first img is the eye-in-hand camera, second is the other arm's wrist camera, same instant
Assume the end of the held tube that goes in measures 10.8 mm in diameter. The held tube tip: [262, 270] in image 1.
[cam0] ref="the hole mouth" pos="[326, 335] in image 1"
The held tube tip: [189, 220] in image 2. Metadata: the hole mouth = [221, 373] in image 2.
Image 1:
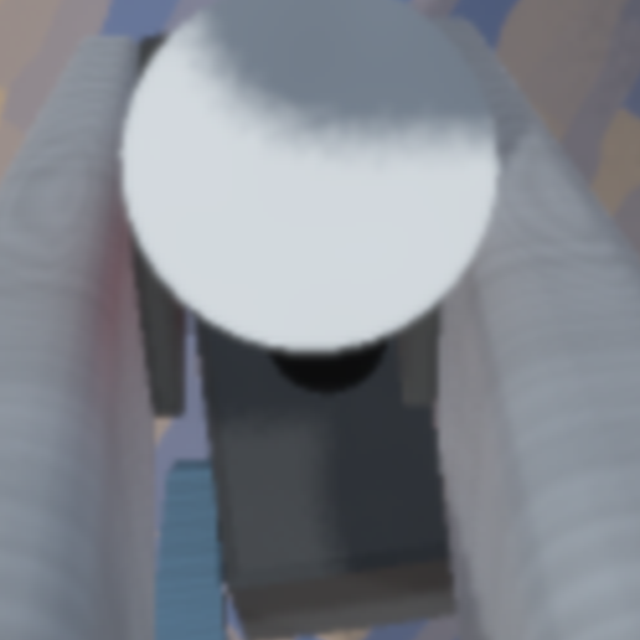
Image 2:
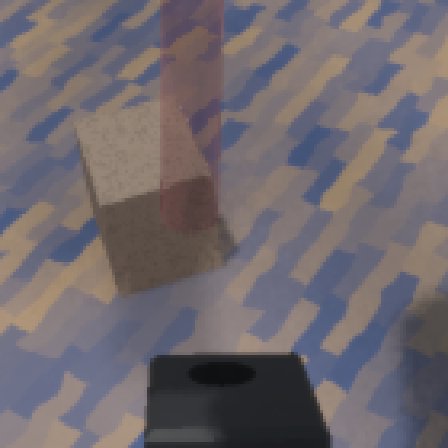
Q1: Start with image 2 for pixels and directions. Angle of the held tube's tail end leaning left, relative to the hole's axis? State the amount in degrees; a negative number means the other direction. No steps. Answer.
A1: -1
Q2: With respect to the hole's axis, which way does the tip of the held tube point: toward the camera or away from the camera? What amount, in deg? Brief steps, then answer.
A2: If it were straight, the held tube would be seen about 78° from end-on
It's seen about 62° from end-on
Its tail end leans 78 - 62 = 16° toward the camera, so its tip points away from the camera
So: 16° away
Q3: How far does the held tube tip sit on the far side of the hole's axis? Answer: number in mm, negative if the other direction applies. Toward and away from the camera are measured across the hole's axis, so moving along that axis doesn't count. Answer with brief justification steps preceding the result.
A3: Image 2: tip at [189, 220], hole at [221, 373]
Image 1: tip at [262, 270], hole at [326, 335]
Let g be the gap along the axis, d the offset away from image 2's camera, and s the offset to the right in image 2
s ≈ -6.2 mm
In image 2 it looks 27.5 mm out along the axis: 0.93 g + 0.35 d + 0.01 s = 27.5
In image 1 it looks 5.8 mm out along the axis: 0.28 g + 0.95 d + 0.12 s = 5.8
Solving: g = 30.4 mm, d = -2.1 mm
So: -2.1
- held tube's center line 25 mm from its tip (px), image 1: [268, 258]
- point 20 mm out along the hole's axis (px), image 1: [327, 278]
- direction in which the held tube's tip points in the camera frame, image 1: [-0.02, 0.21, 0.98]
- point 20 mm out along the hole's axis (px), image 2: [222, 271]
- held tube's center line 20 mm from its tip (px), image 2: [191, 121]
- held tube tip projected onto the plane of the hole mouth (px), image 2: [189, 377]
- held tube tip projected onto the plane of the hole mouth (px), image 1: [271, 358]
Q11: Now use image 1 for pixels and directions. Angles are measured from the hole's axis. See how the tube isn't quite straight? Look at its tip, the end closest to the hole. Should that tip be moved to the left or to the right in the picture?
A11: Right
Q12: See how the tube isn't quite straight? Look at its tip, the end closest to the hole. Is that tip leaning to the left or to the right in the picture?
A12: Left
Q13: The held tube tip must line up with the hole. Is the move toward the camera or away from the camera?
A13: away
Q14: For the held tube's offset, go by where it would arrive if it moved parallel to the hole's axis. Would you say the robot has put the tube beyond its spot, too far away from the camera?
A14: No
